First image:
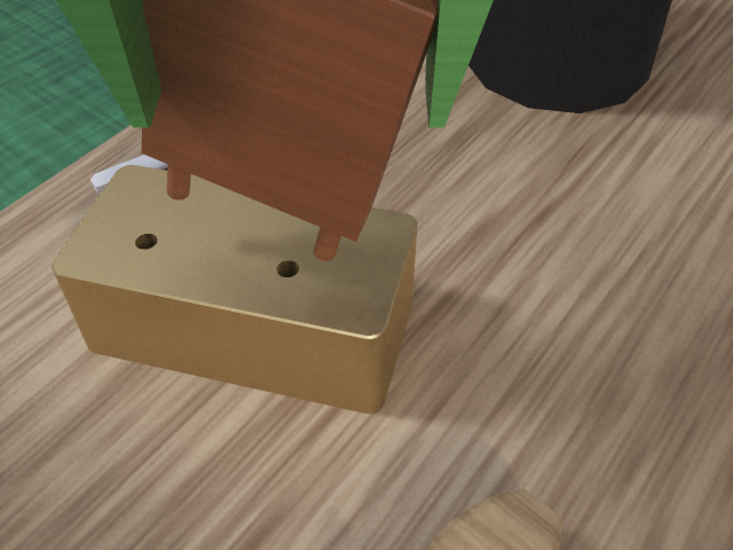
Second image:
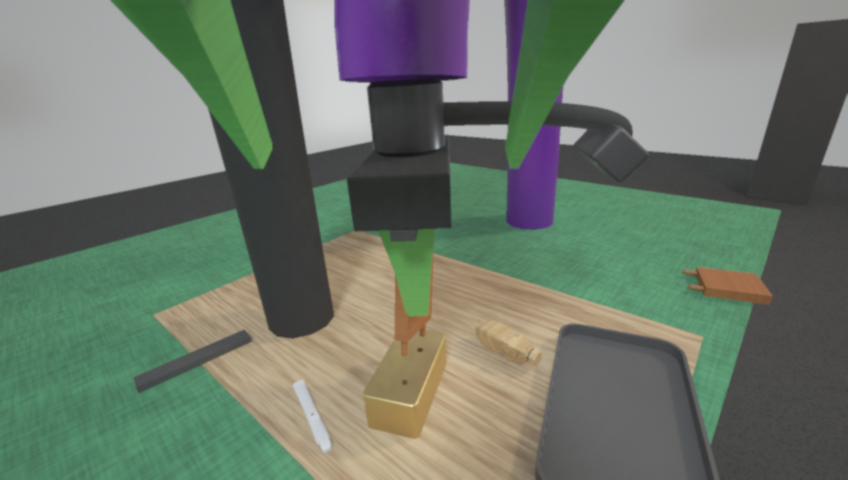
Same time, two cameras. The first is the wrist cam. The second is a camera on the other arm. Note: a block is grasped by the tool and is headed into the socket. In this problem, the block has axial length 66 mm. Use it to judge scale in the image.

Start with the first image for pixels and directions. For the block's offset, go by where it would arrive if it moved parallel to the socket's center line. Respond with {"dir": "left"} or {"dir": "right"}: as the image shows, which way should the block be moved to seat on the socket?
{"dir": "left"}
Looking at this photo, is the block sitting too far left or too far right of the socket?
It's sitting too far right.
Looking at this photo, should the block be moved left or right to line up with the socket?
It should be moved left.
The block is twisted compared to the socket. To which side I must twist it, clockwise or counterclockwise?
Counterclockwise
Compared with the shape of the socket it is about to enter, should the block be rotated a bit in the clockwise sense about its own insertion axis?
No
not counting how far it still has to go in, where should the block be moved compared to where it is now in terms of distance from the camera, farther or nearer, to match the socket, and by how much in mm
farther, 2.9 mm
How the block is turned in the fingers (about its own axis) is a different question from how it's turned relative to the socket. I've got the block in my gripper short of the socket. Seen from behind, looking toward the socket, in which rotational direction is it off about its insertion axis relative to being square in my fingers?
Clockwise
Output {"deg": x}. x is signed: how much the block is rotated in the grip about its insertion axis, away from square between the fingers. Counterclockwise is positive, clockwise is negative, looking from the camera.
{"deg": -18.4}
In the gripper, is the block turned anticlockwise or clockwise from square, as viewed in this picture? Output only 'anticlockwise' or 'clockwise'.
clockwise
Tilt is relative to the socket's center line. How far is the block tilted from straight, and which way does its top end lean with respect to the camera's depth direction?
7.0 degrees, top end toward the camera
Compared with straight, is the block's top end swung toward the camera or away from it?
The top end is swung toward the camera.
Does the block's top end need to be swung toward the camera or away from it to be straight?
The top end needs to be swung away from the camera.
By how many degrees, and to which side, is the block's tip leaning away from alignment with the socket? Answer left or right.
12.0 degrees, left
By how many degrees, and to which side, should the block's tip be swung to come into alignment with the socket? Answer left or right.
12.0 degrees, right
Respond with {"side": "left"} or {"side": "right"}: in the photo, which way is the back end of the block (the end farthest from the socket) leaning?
{"side": "right"}
